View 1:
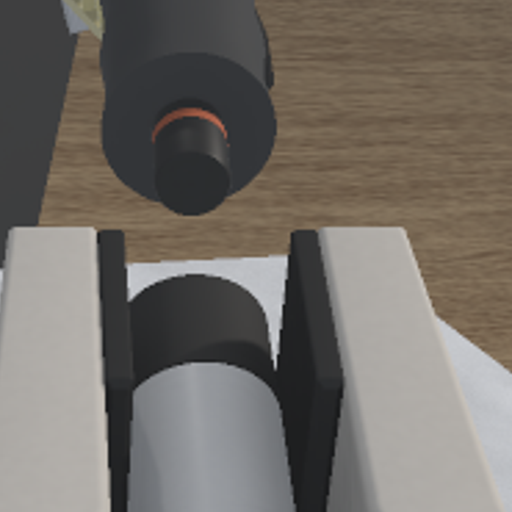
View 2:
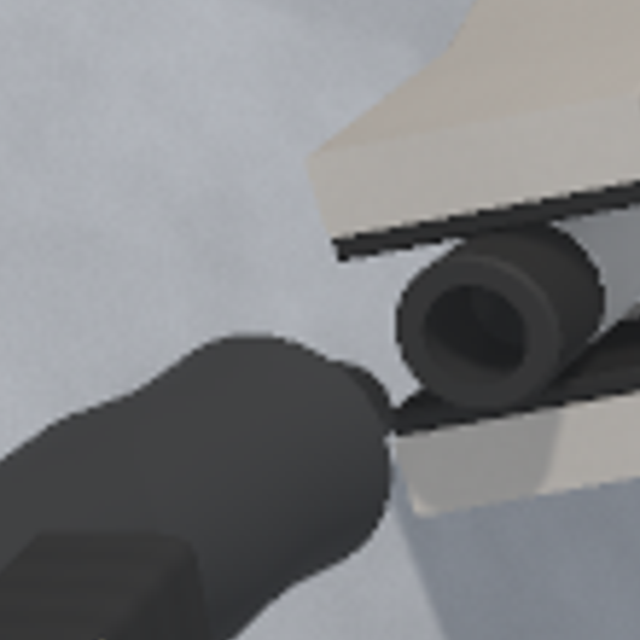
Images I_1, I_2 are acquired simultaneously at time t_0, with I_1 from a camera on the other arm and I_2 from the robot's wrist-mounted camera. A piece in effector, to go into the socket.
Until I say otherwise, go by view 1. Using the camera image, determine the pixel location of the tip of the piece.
(192, 184)

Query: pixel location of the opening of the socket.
(191, 330)

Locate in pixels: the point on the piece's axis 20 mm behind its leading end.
(182, 64)

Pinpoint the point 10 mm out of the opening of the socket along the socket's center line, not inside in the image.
(182, 243)

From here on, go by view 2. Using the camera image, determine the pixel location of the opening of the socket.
(475, 335)

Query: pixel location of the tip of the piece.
(347, 408)

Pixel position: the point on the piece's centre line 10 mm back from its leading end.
(254, 465)

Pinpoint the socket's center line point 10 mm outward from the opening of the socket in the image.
(415, 384)

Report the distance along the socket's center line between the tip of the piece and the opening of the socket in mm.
18 mm

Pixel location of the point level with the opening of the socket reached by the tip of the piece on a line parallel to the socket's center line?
(462, 317)

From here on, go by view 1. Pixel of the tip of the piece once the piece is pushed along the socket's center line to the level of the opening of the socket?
(209, 335)

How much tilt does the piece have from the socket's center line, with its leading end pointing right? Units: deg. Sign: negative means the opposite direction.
-1

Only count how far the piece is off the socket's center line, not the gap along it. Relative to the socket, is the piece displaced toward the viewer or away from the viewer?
Away from the viewer

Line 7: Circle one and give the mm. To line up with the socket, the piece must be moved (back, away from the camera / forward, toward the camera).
Forward, toward the camera, 1 mm

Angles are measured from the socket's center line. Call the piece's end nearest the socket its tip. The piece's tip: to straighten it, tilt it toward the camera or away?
Away, by 6°.

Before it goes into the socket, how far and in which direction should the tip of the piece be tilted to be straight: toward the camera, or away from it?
6° away from the camera

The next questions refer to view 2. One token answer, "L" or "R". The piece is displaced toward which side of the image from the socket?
L

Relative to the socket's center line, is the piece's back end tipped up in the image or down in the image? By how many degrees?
1 deg up

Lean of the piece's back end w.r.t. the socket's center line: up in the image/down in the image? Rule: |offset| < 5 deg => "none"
none
